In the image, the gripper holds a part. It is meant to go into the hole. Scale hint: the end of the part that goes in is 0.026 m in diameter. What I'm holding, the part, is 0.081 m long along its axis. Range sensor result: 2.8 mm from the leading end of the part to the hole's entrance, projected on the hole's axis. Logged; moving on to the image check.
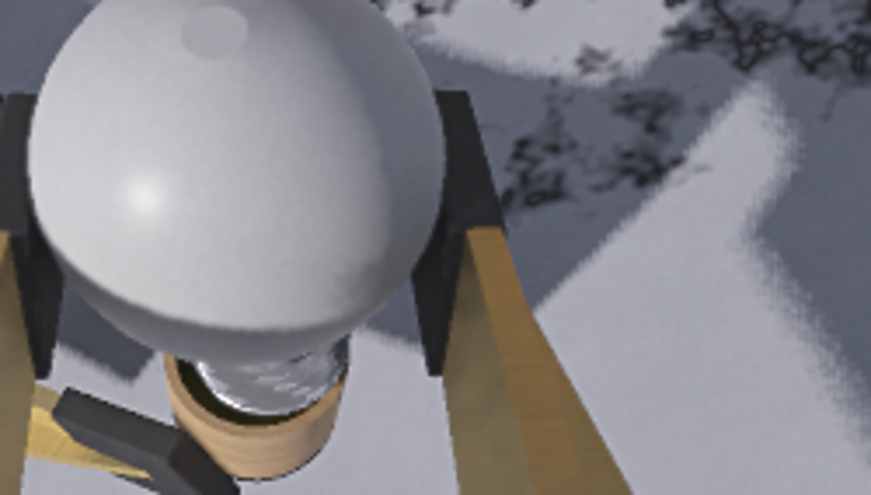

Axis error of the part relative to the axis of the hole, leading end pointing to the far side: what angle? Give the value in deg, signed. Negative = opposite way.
-2

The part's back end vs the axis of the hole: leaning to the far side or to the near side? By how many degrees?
far side, 2°

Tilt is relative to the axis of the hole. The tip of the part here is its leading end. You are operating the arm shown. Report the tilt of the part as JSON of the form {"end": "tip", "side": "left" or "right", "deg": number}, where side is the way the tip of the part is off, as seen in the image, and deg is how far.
{"end": "tip", "side": "right", "deg": 6}
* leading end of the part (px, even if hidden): [271, 344]
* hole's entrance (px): [256, 349]
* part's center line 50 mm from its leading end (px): [242, 186]
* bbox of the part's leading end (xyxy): [199, 280, 344, 411]
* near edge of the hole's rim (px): [252, 426]
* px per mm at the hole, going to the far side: 5.6
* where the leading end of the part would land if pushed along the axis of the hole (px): [271, 350]
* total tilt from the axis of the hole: 6°
